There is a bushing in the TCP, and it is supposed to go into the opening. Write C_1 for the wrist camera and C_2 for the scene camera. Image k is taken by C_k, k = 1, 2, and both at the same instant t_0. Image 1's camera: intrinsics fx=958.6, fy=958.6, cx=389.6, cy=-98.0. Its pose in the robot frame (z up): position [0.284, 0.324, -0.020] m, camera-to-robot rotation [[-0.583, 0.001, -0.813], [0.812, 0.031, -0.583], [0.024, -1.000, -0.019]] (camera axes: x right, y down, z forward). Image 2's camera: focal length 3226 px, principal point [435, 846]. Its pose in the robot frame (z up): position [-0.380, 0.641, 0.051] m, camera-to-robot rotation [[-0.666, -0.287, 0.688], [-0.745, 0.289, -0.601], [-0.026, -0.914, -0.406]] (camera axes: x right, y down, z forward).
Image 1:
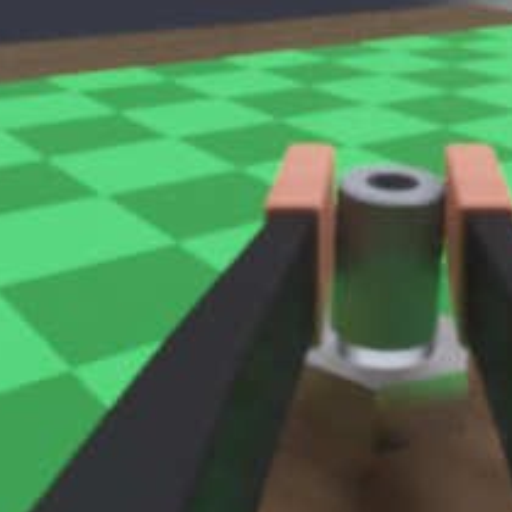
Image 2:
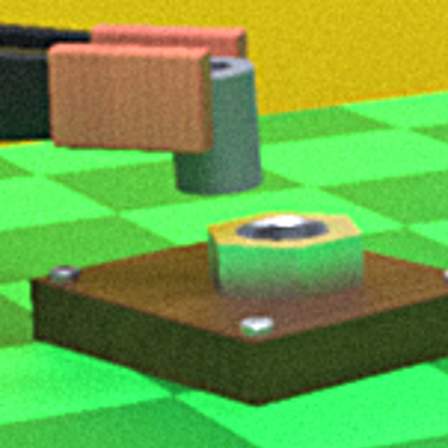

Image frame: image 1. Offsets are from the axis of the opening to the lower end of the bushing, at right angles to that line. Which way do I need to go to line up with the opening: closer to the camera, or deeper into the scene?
Deeper into the scene.

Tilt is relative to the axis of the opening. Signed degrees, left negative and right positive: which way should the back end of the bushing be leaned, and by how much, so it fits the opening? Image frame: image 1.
-2°
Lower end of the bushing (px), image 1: [383, 324]
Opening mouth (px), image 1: [385, 339]
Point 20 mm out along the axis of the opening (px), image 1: [387, 231]
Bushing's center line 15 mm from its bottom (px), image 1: [389, 237]
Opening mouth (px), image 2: [283, 229]
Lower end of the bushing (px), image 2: [219, 184]
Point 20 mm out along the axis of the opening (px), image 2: [279, 134]
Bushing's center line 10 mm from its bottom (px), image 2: [215, 136]
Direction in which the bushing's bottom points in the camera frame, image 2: [0.06, 0.90, 0.43]
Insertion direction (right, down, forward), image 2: [0.03, 0.91, 0.41]
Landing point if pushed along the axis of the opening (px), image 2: [221, 227]
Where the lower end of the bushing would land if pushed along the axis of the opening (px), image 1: [382, 377]

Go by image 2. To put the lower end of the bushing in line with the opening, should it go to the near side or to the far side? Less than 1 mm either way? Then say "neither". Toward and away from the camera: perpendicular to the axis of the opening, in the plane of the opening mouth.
Near side
